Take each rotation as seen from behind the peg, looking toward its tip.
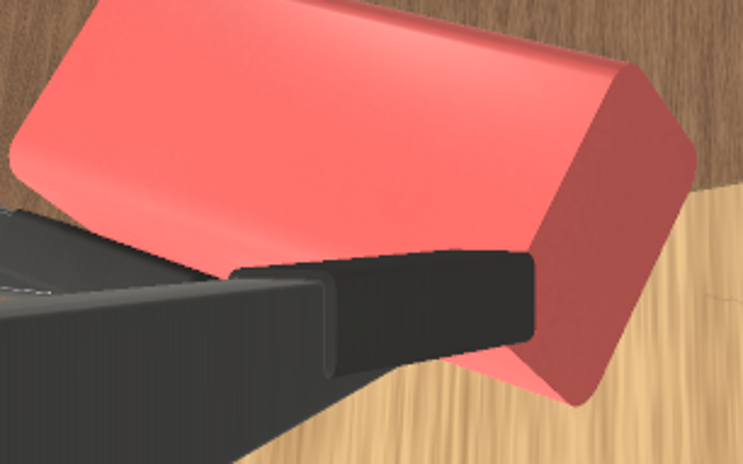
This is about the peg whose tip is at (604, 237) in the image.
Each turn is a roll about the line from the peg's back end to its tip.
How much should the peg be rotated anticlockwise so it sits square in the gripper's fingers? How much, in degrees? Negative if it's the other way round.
-14
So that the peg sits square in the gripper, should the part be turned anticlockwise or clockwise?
Clockwise
